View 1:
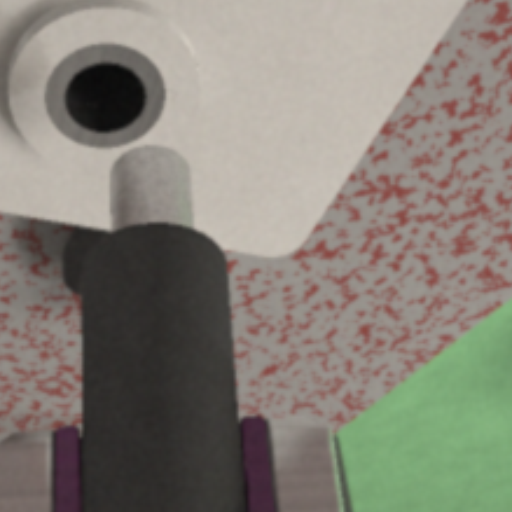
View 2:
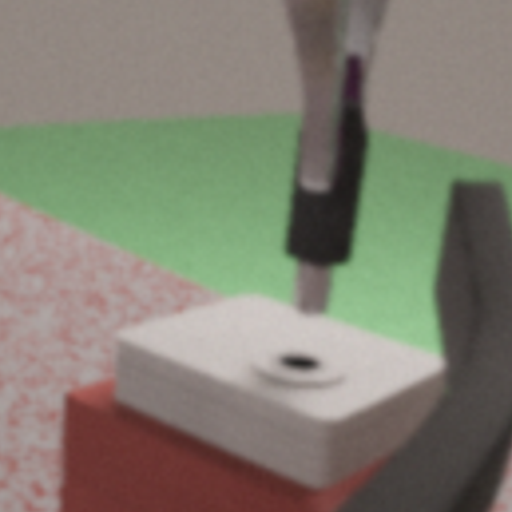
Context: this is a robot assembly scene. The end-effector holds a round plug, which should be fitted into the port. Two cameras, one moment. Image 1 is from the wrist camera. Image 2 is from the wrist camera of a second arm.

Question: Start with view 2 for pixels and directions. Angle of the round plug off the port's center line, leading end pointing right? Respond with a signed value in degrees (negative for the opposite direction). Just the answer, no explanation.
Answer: -1
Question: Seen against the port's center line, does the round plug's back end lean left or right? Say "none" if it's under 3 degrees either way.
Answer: none
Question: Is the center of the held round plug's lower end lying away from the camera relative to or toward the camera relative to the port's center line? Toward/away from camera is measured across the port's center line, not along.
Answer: away
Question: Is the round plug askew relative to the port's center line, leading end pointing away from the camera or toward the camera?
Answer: away
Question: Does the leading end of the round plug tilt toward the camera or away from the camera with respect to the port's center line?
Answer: away
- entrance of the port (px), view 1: (105, 98)
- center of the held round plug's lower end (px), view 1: (150, 167)
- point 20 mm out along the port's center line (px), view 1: (119, 235)
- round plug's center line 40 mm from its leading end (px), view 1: (163, 501)
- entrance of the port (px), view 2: (300, 362)
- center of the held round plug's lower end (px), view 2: (309, 311)
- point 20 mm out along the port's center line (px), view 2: (309, 279)
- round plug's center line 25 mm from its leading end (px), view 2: (324, 207)
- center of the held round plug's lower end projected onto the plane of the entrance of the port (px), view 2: (304, 356)
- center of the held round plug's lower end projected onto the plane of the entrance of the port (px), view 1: (140, 94)
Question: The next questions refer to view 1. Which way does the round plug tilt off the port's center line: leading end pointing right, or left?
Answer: right
